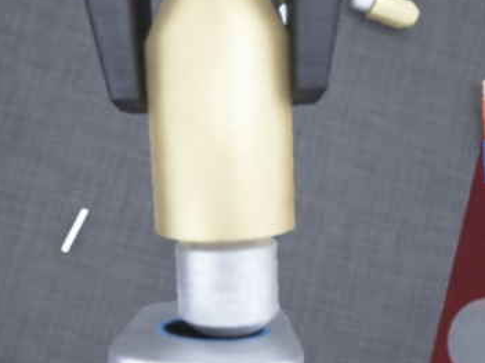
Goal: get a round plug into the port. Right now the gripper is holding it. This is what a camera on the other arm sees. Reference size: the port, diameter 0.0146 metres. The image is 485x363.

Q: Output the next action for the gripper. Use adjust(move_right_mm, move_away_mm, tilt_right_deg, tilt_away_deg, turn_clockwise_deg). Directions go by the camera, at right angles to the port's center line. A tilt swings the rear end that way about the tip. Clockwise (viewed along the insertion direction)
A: adjust(-2.3, 0.5, 4, 7, 0)

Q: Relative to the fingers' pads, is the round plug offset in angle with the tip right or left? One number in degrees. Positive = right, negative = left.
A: 0
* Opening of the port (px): (213, 328)
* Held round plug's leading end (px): (229, 323)
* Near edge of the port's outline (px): (212, 340)
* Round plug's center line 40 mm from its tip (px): (216, 36)
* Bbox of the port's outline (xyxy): [162, 317, 263, 340]
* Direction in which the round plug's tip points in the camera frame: [0.05, 0.99, 0.12]
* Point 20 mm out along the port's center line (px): (215, 189)

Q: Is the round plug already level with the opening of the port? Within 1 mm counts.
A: Yes
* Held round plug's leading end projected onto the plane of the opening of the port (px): (228, 329)
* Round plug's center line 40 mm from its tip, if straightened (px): (234, 44)
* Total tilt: 8 degrees
